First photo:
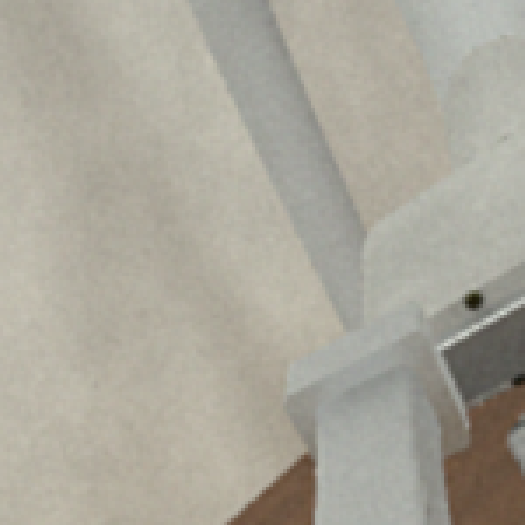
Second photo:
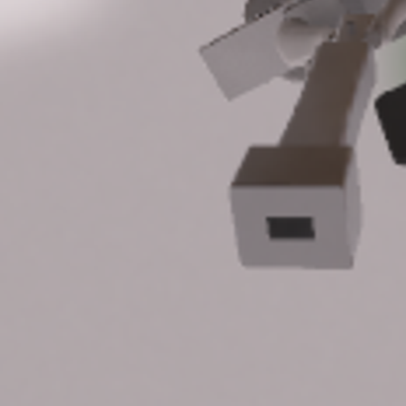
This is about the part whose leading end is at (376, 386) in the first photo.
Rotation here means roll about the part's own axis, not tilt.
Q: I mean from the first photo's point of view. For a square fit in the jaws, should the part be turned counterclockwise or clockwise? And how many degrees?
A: 26° clockwise
